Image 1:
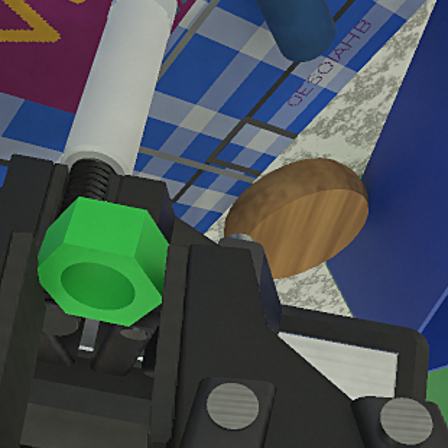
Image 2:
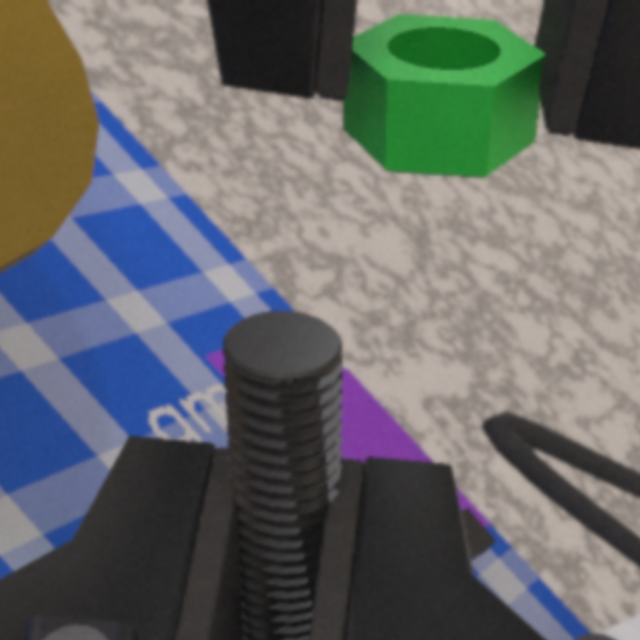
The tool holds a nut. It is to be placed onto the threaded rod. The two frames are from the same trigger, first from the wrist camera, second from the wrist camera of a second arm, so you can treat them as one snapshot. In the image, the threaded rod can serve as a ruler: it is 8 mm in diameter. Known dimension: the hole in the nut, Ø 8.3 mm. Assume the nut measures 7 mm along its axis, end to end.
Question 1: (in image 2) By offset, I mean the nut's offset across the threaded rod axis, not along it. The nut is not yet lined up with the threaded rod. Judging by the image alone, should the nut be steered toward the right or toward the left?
Toward the left
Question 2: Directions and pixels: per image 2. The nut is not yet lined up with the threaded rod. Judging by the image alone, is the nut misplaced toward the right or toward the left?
Toward the right
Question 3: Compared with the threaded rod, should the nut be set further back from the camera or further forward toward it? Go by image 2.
Further forward
